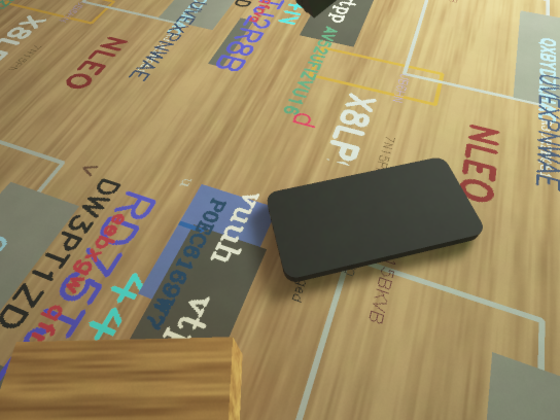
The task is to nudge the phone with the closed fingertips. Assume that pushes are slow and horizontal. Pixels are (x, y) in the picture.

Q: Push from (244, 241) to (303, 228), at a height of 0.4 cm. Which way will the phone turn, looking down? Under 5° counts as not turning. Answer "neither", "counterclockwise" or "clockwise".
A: neither
